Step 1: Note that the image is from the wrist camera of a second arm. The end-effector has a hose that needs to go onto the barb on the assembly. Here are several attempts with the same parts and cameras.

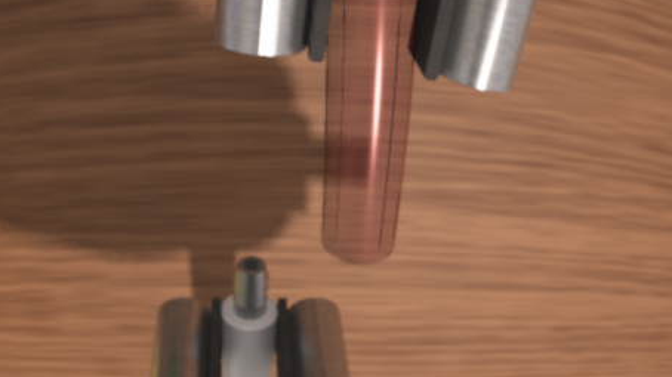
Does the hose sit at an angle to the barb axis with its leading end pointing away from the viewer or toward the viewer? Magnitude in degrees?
toward, 0.9°
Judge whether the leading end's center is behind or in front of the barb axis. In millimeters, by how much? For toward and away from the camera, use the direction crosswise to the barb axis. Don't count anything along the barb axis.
in front, 8.3 mm
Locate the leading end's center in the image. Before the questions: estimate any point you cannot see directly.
(357, 242)
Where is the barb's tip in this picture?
(251, 264)
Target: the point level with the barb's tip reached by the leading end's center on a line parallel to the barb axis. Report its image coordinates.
(346, 302)

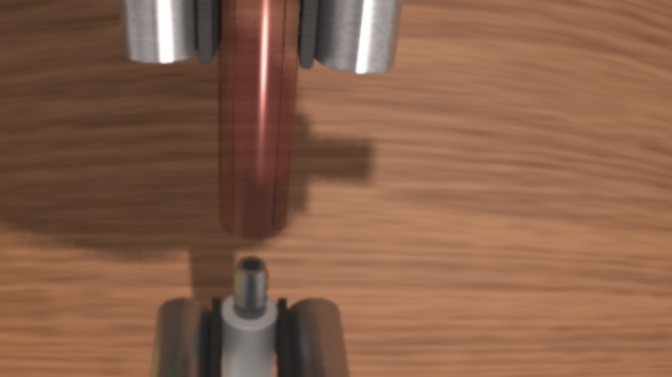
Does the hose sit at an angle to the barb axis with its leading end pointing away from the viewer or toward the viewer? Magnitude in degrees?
0.0°
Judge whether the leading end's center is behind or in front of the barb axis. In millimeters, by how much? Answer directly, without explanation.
0.0 mm
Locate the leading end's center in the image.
(253, 221)
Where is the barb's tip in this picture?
(251, 264)
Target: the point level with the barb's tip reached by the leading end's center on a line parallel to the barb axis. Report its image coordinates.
(251, 264)

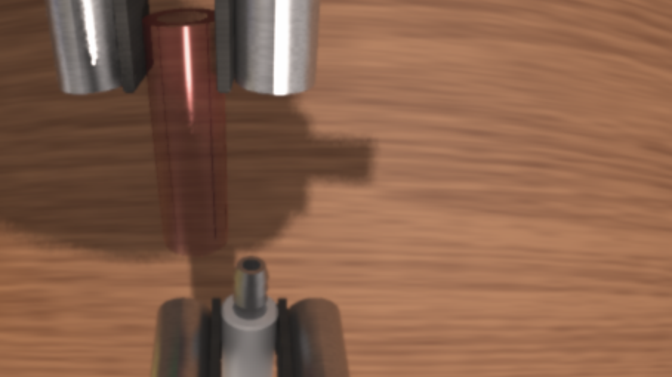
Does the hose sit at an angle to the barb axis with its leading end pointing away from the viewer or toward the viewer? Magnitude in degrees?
toward, 0.3°
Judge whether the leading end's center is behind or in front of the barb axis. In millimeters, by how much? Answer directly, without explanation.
behind, 1.4 mm
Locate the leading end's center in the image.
(196, 237)
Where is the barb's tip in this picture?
(251, 264)
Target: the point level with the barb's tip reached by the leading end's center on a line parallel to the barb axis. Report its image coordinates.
(197, 260)

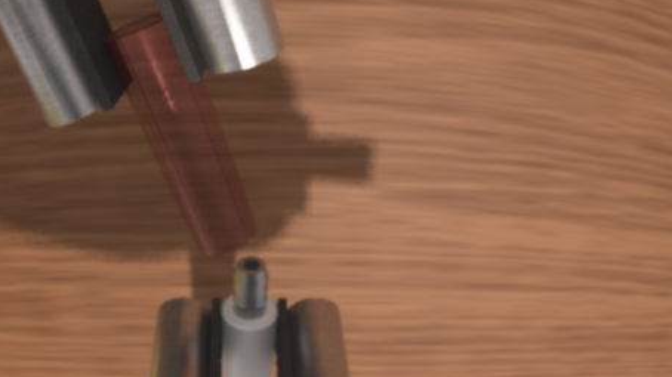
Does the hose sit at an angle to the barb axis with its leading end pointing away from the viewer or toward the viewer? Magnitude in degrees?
toward, 1.7°
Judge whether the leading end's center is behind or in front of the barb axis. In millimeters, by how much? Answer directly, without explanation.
behind, 0.4 mm
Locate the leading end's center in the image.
(226, 235)
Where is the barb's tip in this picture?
(251, 264)
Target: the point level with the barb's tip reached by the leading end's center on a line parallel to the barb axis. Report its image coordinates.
(226, 263)

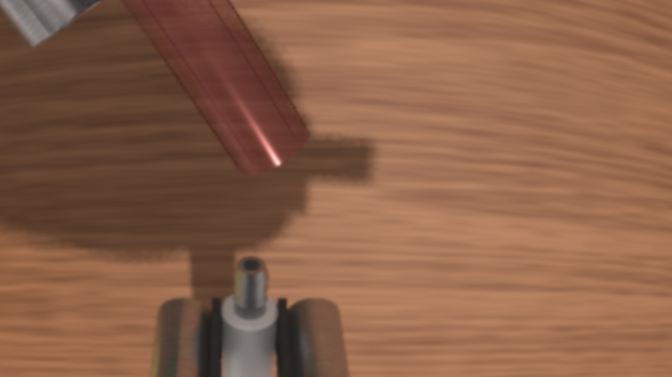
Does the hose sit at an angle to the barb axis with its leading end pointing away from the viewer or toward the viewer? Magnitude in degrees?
toward, 3.6°
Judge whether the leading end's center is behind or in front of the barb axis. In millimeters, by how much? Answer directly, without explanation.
in front, 9.4 mm
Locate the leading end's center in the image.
(274, 151)
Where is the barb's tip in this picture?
(251, 264)
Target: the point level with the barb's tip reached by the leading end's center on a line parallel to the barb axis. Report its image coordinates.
(265, 296)

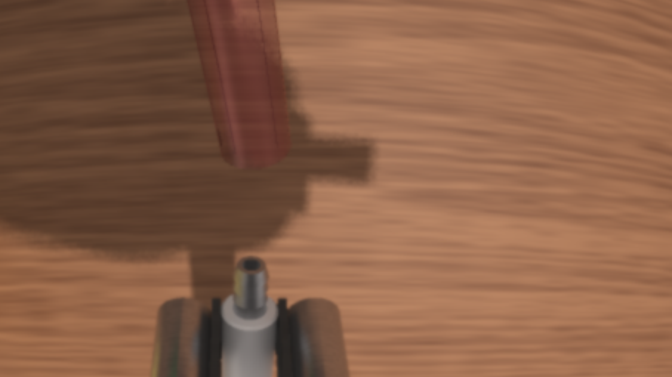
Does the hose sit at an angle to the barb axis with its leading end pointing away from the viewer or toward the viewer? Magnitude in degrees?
away, 11.5°
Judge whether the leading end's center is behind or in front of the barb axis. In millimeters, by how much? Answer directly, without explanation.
behind, 3.6 mm
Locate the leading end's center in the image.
(255, 147)
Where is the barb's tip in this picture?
(251, 264)
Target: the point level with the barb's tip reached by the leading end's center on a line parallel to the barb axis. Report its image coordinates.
(252, 254)
